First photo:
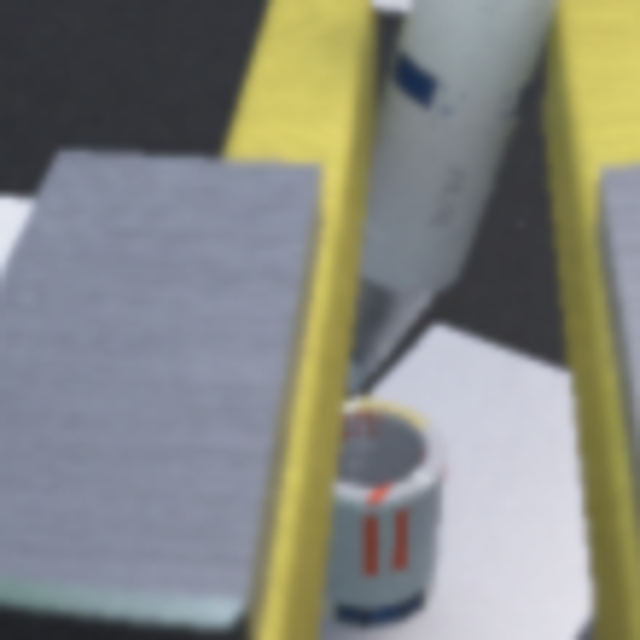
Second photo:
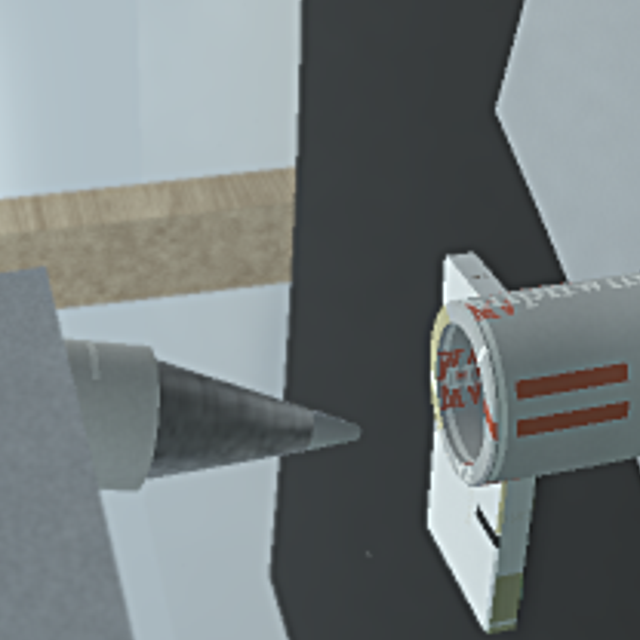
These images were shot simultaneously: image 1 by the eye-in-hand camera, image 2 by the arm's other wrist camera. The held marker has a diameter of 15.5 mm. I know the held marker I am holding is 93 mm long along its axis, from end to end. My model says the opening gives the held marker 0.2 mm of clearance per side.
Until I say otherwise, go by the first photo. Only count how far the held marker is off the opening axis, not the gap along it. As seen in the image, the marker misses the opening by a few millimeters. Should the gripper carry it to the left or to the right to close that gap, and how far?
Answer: To the right, 2 mm
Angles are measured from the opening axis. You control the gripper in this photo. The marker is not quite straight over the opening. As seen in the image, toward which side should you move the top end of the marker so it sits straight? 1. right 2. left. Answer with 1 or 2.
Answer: 2
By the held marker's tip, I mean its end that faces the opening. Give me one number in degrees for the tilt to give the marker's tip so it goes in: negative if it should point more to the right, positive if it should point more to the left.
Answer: -13°
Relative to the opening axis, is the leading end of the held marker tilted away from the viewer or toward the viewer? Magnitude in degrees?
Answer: Away, 1 degree
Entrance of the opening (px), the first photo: (369, 447)
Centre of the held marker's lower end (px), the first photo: (352, 388)
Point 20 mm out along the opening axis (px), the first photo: (372, 340)
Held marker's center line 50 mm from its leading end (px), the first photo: (457, 80)
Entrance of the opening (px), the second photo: (459, 394)
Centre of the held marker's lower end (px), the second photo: (358, 432)
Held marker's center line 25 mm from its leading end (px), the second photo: (135, 418)
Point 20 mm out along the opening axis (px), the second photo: (285, 419)
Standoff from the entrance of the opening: 12 mm
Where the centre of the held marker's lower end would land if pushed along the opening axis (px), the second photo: (461, 416)
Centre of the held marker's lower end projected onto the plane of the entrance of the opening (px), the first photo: (352, 450)
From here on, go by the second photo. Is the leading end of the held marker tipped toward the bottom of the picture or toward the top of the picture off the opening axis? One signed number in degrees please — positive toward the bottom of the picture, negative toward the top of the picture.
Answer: 11
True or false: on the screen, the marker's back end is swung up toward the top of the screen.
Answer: True
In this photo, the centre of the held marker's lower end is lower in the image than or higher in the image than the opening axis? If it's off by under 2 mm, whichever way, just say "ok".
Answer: Lower
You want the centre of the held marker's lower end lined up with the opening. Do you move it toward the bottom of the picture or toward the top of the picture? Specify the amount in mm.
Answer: Up, 2 mm
